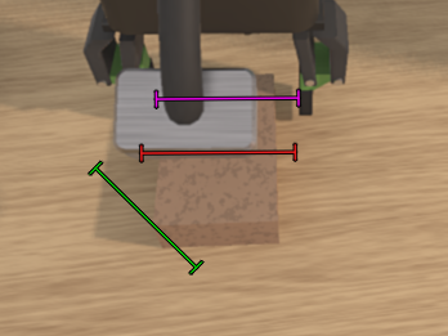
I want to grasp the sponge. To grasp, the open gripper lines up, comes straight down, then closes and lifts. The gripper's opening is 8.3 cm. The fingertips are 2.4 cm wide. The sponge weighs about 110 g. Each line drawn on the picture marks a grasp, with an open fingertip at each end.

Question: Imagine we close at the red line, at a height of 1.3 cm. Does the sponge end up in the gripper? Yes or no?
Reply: Yes
